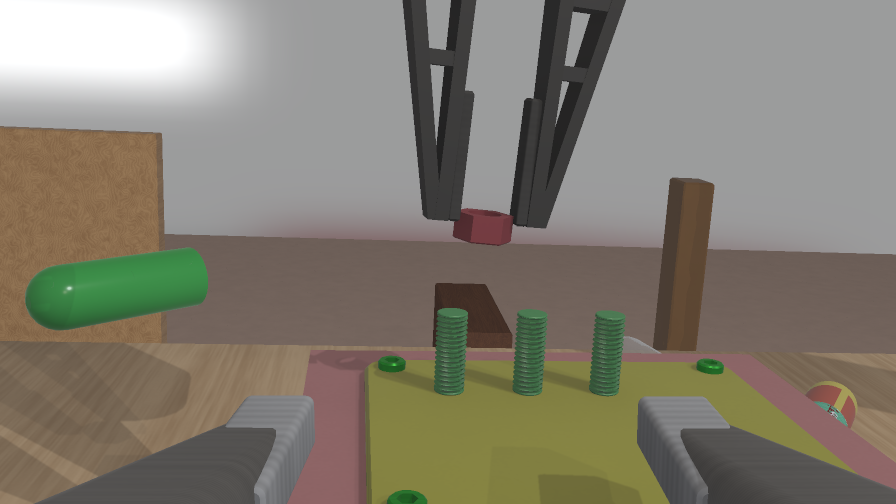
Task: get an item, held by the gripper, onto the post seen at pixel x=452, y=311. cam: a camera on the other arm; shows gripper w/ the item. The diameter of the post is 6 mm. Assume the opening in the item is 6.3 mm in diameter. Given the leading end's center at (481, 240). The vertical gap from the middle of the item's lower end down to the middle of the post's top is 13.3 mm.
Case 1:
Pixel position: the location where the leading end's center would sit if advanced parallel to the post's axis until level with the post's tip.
(477, 308)
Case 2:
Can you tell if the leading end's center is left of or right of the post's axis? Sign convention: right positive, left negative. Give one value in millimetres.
4.7
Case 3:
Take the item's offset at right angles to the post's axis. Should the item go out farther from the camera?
No
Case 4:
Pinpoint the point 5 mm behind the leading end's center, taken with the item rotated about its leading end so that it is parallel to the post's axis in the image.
(483, 213)
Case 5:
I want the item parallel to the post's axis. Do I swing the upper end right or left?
left
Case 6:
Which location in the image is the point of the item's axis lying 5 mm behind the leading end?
(484, 213)
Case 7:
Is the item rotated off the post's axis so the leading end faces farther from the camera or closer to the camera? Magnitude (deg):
closer, 1.5°
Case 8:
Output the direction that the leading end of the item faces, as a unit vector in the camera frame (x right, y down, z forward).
[-0.12, 0.98, 0.19]
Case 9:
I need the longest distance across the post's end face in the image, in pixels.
31 px
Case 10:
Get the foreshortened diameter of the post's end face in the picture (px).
9 px
